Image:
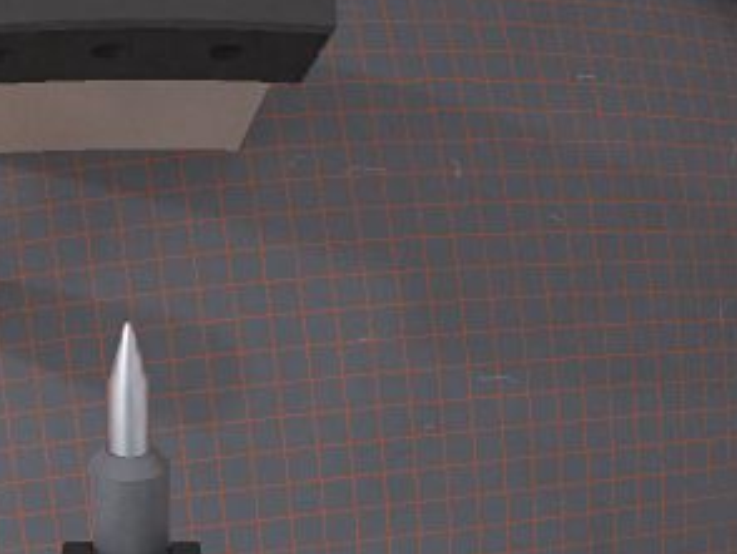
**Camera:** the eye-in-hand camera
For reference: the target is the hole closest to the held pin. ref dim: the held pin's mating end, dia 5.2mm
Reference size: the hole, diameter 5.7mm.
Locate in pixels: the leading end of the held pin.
[128, 323]
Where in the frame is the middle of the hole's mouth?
[113, 51]
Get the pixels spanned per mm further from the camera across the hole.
2.8
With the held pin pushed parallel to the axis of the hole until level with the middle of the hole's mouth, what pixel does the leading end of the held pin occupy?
[124, 48]
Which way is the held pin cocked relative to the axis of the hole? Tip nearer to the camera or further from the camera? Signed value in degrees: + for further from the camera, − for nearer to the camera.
-20.4
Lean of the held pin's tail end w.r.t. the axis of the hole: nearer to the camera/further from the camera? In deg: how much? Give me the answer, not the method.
further, 20.4 degrees
